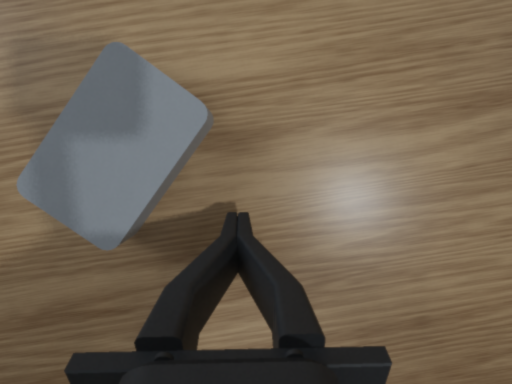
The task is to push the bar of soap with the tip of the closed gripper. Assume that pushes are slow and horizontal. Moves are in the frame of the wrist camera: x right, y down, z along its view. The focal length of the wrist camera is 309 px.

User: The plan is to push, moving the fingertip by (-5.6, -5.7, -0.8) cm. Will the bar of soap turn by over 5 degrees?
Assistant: Yes.

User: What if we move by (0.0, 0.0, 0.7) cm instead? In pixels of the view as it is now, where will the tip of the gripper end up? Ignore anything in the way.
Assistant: (239, 229)

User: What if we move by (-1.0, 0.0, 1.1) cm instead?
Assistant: (220, 229)

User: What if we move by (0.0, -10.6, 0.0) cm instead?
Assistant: (238, 17)

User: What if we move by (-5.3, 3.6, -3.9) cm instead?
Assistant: (89, 342)

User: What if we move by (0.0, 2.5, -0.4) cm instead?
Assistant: (237, 284)
